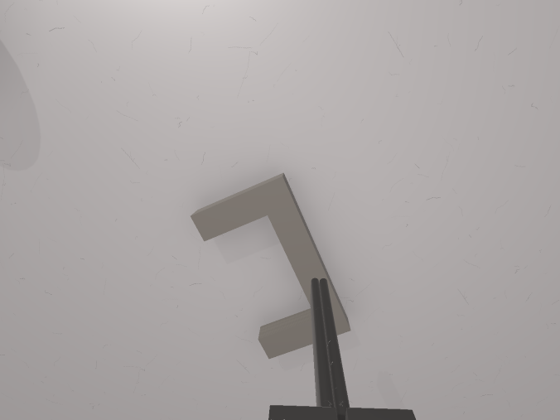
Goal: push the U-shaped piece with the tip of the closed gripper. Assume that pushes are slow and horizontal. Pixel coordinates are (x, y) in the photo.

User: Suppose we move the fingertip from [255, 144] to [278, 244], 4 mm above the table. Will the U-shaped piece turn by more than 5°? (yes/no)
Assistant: no
